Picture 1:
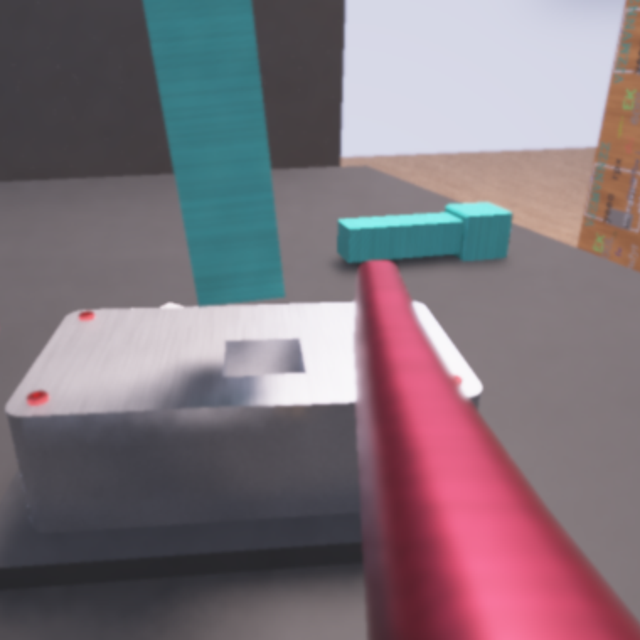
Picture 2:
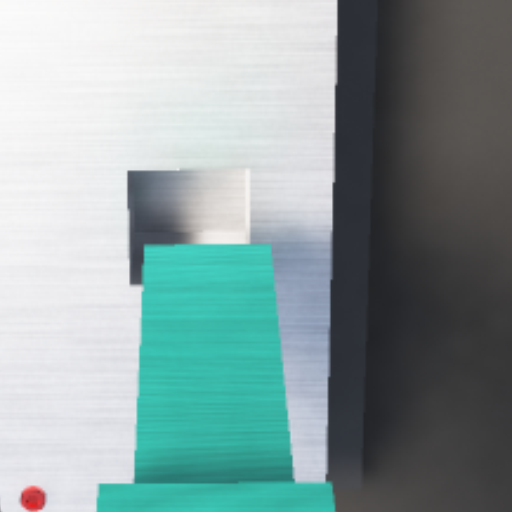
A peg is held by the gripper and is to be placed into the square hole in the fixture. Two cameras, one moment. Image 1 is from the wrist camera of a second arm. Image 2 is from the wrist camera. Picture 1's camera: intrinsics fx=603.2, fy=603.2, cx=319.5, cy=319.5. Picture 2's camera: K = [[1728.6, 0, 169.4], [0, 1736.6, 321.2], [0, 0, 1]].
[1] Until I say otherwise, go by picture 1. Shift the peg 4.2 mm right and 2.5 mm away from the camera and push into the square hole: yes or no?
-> No. Tilt the peg's tail end 6 deg right, pivoting on its leading end. Then make that move, and slide it straight in.
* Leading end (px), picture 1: (242, 287)
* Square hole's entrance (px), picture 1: (263, 356)
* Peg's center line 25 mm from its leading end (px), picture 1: (224, 166)
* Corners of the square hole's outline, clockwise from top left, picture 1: (225, 340), (299, 337), (306, 373), (222, 376)
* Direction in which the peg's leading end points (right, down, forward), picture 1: [0.08, 0.91, 0.41]
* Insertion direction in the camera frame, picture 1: [-0.02, 0.92, 0.40]
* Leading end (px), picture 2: (207, 300)
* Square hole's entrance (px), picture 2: (189, 228)
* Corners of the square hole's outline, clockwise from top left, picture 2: (127, 170), (250, 169), (249, 284), (129, 285)
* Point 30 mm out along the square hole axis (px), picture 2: (189, 306)
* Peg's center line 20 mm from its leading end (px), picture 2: (209, 374)
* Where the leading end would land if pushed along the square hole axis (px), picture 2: (206, 255)
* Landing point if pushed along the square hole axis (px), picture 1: (245, 361)
